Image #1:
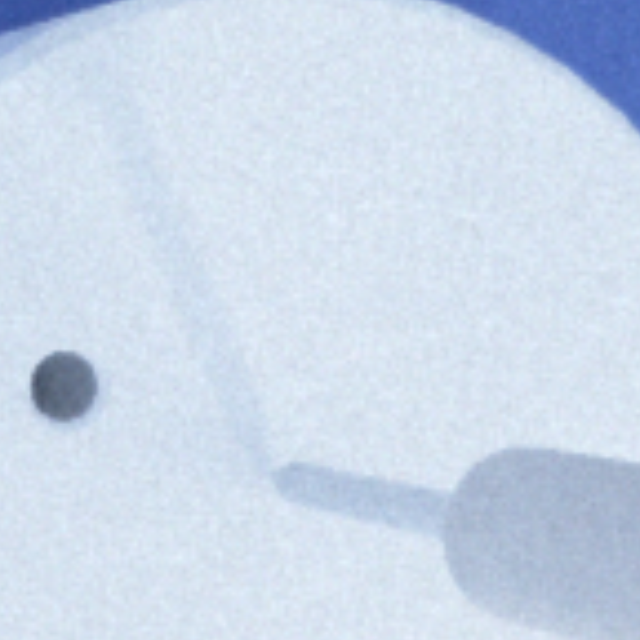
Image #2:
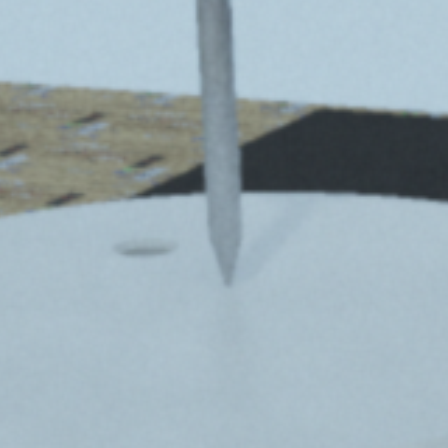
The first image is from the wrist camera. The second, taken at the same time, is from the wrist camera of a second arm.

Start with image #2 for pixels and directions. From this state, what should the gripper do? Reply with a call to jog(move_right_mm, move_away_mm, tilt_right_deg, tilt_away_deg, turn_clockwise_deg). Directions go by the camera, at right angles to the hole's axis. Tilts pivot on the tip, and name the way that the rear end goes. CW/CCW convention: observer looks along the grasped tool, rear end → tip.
jog(-8.3, 16.8, 0, 0, 0)
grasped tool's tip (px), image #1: [271, 476]
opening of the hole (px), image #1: [67, 386]
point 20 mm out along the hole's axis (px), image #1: [155, 401]
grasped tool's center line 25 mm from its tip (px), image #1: [409, 508]
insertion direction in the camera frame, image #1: [-0.26, 0.00, 0.96]
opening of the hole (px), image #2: [145, 247]
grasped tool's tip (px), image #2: [228, 286]
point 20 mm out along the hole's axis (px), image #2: [133, 57]
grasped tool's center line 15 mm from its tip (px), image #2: [220, 136]
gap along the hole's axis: 0.2 mm
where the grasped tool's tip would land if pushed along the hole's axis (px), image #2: [228, 287]
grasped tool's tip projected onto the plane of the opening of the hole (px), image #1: [270, 476]
